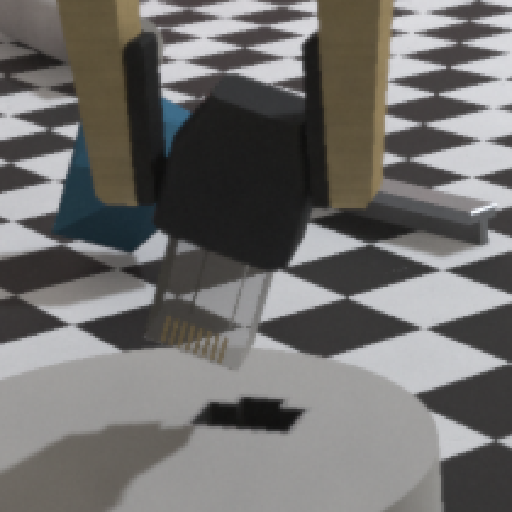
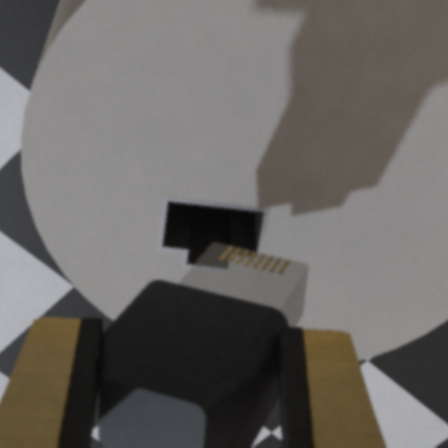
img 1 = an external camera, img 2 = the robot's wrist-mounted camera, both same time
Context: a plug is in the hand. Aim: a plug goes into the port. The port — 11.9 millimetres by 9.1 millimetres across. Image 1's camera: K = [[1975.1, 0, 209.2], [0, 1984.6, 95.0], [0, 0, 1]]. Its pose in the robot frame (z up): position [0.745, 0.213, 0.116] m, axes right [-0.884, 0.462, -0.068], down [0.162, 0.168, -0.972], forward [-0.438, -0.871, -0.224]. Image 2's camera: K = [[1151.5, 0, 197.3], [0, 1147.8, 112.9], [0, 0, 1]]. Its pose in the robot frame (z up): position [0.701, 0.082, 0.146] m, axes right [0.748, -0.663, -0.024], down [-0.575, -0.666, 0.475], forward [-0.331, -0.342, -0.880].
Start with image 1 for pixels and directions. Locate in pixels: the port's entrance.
[248, 417]

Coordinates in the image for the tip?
[198, 341]

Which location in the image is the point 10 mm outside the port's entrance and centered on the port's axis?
[242, 334]

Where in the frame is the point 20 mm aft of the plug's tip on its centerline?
[238, 193]

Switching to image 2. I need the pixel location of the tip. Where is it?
[258, 277]

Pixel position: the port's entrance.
[212, 229]

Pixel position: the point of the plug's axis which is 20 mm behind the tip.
[197, 362]

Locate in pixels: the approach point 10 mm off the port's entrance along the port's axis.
[211, 278]

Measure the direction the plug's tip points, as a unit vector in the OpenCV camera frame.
[0.36, -0.30, 0.88]

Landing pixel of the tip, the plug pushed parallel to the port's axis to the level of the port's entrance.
[257, 234]

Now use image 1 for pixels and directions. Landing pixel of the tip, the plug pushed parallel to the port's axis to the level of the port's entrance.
[203, 413]

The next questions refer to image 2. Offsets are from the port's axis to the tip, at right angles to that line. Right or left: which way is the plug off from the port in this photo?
It's off to the right.

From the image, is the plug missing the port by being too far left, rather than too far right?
No

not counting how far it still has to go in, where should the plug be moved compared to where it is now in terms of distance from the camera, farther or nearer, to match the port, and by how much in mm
nearer, 1 mm

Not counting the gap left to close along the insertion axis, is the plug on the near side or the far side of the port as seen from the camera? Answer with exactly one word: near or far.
far

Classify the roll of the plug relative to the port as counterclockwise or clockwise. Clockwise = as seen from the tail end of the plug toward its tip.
counterclockwise

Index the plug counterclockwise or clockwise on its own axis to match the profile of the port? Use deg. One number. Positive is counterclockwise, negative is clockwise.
-5

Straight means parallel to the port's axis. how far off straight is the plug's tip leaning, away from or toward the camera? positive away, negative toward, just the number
+10°

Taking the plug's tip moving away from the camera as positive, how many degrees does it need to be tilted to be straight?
-10°

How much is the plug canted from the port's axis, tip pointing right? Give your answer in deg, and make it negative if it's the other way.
19

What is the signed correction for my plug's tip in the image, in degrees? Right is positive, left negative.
-19°
